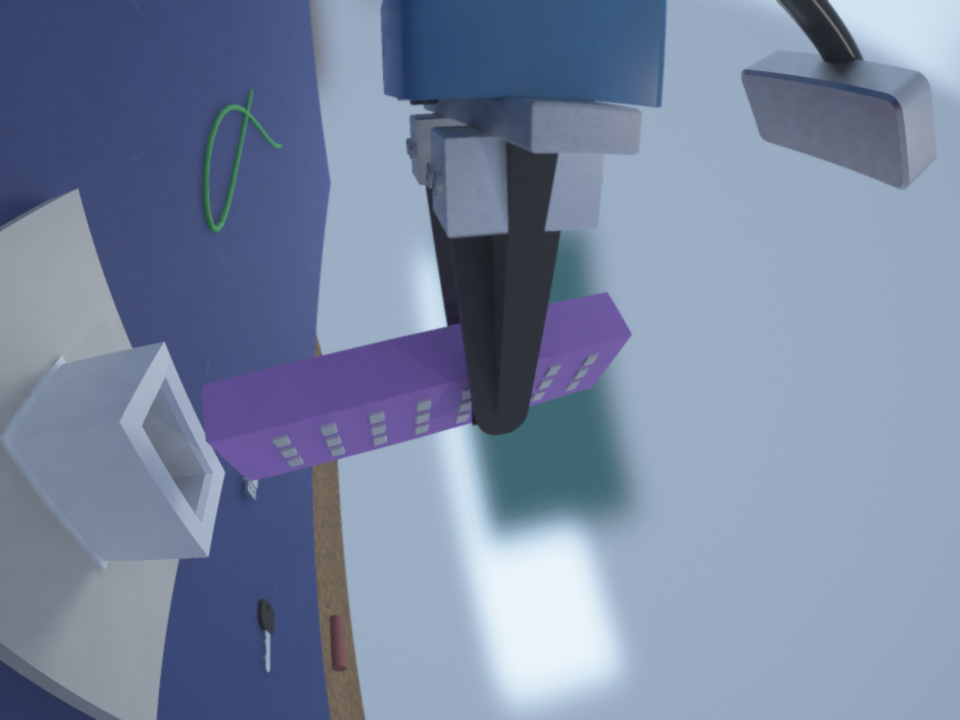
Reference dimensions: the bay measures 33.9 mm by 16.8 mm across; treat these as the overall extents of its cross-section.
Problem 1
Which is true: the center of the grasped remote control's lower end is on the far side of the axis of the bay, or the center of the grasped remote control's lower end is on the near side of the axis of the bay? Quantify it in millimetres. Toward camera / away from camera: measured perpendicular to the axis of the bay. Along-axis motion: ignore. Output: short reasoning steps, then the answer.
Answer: Tip at (223, 438), bay at (181, 452)
Gap along the axis ≈ 15.0 mm
Pushed straight in, it lands at (176, 445)
Its miss has a component of 4.5 px to the near side
Scale that way ≈ 1.62 px/mm
Offset = 4.5 / 1.62 = 2.8 mm
So: Near side, 2.8 mm

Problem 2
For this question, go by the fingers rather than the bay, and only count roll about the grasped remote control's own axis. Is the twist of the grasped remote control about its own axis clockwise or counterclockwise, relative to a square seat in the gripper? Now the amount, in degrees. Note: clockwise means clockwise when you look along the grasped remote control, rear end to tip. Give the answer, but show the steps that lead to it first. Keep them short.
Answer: Across its tip, its midline runs from (221, 417) to (226, 461)
Square in the fingers, that would run from (224, 423) to (222, 454)
So it's rolled about 28° counterclockwise
So: Counterclockwise, 28°

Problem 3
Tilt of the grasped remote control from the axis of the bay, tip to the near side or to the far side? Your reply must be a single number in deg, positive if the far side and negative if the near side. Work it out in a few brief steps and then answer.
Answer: If it were straight, the grasped remote control would be seen about 67° from end-on
It's seen about 74° from end-on
Its rear end leans 74 - 67 = 7° to the far side, so its tip points to the near side
So: -7

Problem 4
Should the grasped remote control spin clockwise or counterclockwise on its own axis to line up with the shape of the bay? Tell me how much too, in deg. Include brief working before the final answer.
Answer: Across its tip, its midline runs from (221, 417) to (226, 461)
Matched to the bay, that would run from (224, 423) to (222, 454)
So it's rolled about 28° counterclockwise
So: Clockwise, 28°

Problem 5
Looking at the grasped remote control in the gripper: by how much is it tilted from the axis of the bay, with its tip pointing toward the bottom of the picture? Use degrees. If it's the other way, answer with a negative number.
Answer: 5

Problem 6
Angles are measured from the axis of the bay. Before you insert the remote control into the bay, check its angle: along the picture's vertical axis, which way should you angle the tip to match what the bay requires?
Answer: Up
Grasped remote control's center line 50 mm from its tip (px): (402, 393)
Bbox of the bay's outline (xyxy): [146, 385, 210, 515]
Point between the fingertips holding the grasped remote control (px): (484, 391)
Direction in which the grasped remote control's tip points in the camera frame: [-0.93, 0.23, -0.29]
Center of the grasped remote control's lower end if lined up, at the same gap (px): (228, 446)
